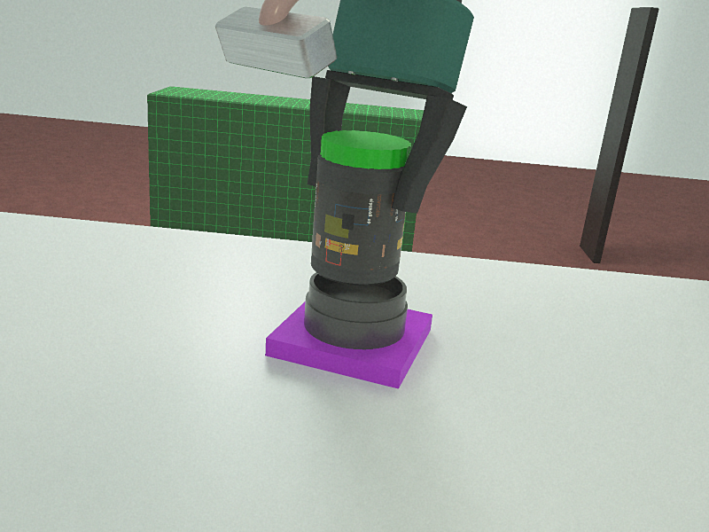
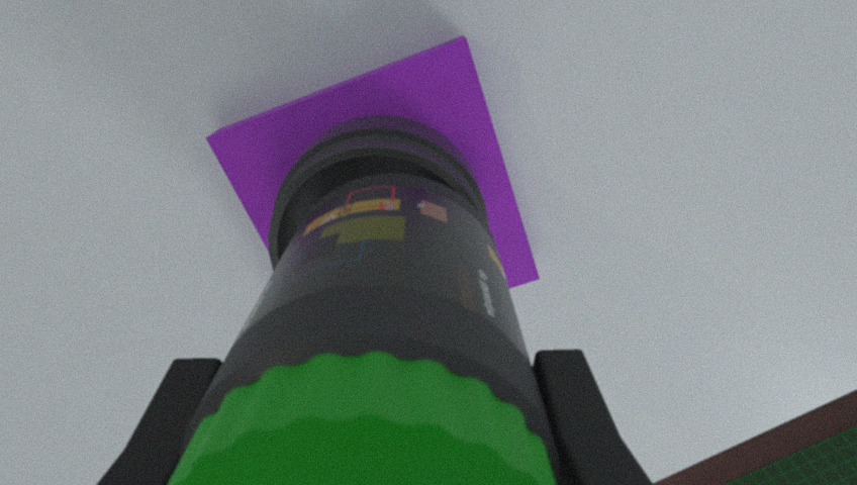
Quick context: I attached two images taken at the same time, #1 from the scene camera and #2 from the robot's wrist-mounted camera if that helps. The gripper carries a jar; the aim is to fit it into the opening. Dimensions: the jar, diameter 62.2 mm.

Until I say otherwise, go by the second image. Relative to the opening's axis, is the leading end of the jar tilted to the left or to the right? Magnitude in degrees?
right, 1 degree
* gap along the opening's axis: 9.0 mm
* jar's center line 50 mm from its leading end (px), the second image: (383,380)
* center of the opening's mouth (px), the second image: (378,253)
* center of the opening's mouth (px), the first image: (358,283)
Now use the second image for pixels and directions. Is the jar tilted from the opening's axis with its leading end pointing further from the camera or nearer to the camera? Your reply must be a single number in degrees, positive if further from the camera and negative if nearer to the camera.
1
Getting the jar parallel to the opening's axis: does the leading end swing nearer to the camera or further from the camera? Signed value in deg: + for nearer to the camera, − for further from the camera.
1
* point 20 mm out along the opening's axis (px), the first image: (360,256)
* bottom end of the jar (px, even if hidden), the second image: (395,270)
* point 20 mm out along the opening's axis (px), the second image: (373,285)
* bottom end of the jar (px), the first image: (354,268)
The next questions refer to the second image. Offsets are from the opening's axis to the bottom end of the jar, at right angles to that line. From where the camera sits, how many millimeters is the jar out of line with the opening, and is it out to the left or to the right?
5.8 mm, to the right
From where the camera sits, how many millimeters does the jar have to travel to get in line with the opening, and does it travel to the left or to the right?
5.8 mm, to the left
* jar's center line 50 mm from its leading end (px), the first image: (360,200)
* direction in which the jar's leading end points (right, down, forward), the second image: [-0.01, -0.42, 0.91]
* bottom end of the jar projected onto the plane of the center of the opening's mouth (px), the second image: (396,257)
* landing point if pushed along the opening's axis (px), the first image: (353,280)
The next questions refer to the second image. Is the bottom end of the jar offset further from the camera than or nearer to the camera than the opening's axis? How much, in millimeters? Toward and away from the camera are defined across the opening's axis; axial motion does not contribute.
further, 0.6 mm
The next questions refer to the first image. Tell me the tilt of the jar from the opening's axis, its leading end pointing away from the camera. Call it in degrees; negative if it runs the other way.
1
